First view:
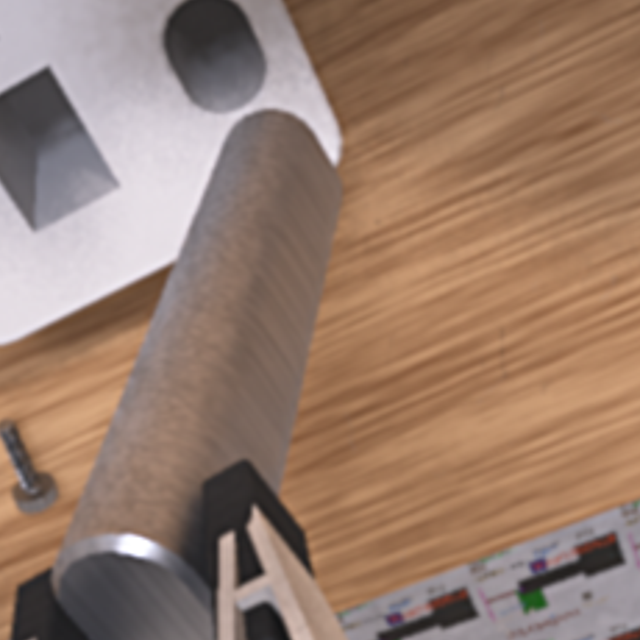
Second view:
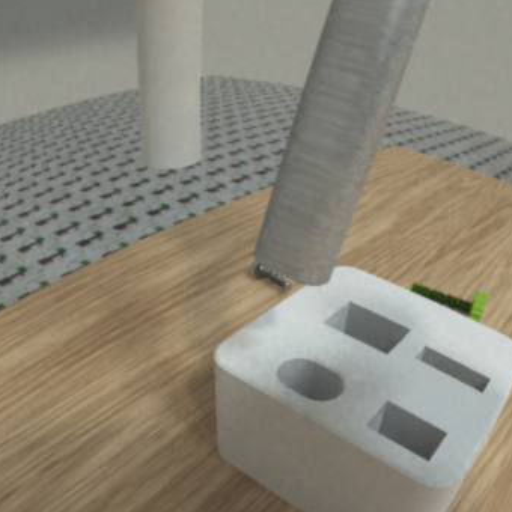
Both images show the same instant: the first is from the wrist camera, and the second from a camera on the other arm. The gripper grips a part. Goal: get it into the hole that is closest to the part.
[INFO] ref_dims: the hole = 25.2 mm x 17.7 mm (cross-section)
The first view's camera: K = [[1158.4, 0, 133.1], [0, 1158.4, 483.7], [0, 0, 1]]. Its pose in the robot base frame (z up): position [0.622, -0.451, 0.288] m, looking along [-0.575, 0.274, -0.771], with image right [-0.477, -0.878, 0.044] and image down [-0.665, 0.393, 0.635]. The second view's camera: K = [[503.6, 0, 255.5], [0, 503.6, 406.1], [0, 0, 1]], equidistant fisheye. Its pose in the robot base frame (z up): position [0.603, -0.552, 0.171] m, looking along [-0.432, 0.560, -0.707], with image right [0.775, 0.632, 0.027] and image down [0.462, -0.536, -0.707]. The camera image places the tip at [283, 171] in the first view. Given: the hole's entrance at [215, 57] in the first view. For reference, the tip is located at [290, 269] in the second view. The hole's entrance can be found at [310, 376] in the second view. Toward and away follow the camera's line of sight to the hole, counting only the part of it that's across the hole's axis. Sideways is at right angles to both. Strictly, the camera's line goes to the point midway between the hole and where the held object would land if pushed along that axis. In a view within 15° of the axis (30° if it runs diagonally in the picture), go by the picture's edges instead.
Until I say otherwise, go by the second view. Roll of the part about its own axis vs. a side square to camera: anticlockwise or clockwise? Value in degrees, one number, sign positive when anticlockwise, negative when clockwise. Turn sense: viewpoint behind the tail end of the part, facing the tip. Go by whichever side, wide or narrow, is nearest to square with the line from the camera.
-22
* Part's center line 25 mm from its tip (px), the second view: [315, 193]
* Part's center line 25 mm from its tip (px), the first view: [262, 241]
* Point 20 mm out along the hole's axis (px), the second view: [316, 330]

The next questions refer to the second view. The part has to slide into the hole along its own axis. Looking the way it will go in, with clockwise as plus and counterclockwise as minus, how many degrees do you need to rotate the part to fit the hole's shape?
+6°
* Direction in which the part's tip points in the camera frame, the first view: [0.23, -0.65, 0.73]

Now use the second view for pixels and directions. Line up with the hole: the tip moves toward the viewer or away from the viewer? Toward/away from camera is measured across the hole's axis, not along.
Toward
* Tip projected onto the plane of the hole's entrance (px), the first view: [254, 85]

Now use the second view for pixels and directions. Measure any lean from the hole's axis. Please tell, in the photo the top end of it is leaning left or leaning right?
right

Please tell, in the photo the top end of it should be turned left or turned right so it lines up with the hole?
left
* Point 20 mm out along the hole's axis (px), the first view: [226, 94]

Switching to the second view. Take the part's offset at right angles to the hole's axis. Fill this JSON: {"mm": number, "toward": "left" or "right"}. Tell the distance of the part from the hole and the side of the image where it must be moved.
{"mm": 10.1, "toward": "right"}

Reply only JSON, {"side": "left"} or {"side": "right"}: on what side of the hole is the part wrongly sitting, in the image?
{"side": "left"}

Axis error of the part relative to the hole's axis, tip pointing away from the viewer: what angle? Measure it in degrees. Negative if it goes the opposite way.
-10

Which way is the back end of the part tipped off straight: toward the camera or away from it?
The back end is tipped away from the camera.
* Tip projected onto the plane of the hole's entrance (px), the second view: [282, 371]

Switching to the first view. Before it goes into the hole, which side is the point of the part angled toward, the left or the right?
It's angled toward the right.
